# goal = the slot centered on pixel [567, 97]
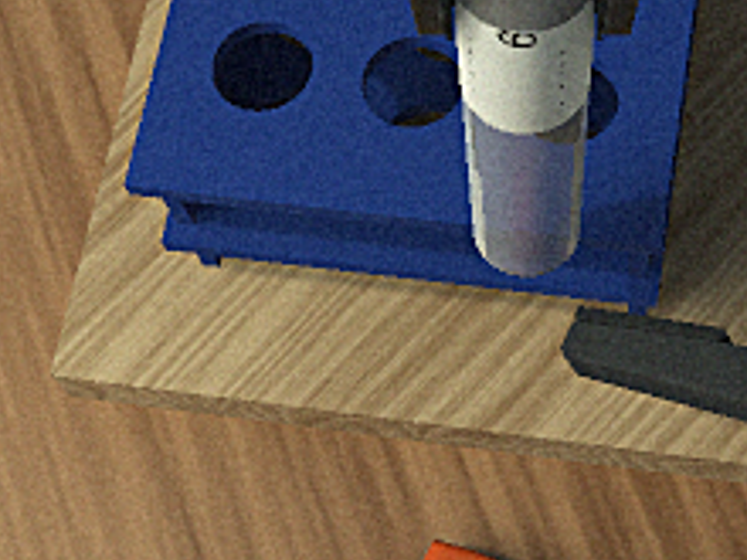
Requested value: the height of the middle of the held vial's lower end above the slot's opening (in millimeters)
12 mm

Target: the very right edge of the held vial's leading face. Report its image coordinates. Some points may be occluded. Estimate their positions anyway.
[574, 227]

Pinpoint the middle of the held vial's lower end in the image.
[526, 230]

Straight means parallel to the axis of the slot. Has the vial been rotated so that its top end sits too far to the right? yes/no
yes

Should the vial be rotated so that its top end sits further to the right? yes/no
no

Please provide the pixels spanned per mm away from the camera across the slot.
5.9

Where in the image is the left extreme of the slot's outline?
[514, 102]

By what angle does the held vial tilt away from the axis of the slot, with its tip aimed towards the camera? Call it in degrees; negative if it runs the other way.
-0.4

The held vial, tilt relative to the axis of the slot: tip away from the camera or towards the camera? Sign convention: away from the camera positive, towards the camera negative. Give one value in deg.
+0.4

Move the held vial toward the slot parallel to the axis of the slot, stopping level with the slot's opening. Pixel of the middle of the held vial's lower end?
[531, 268]

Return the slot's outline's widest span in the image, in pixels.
105 px

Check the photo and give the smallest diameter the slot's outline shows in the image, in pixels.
92 px

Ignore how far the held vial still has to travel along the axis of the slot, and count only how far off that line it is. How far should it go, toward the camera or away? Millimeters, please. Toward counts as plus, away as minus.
-27 mm

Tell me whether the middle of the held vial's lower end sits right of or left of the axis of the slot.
Left

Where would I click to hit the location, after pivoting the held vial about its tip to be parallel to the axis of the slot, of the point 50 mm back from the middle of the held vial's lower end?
[499, 18]

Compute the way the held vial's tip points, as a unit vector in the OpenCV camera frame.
[0.01, 0.30, 0.96]

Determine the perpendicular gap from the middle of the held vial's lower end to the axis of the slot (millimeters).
28 mm

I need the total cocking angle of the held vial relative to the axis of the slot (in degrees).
3.1°
